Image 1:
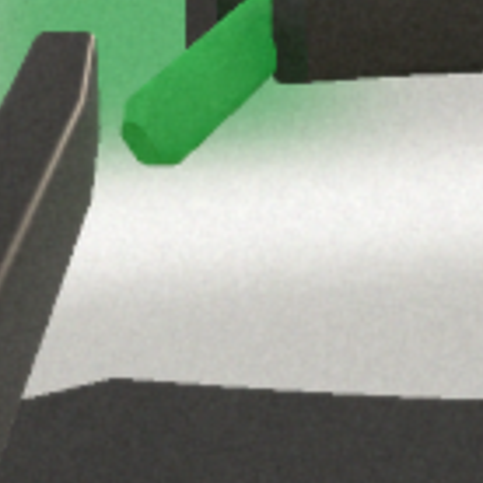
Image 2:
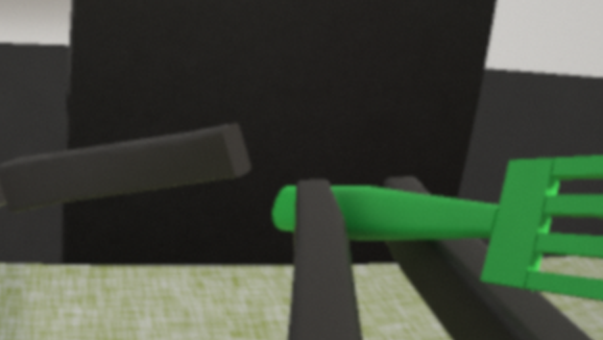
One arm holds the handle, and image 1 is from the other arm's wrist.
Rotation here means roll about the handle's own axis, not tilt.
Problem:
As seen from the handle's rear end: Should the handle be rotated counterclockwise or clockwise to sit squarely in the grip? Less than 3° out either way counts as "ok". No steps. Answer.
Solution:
Counterclockwise
